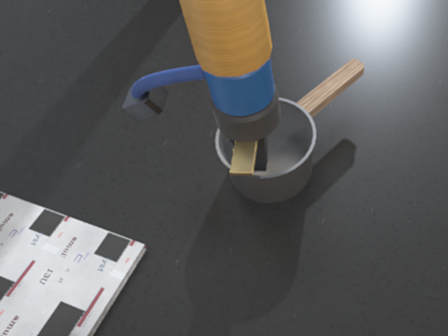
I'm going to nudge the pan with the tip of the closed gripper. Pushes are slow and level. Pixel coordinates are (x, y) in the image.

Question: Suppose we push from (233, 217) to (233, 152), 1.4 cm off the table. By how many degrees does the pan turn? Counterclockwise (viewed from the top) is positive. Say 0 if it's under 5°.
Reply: -43
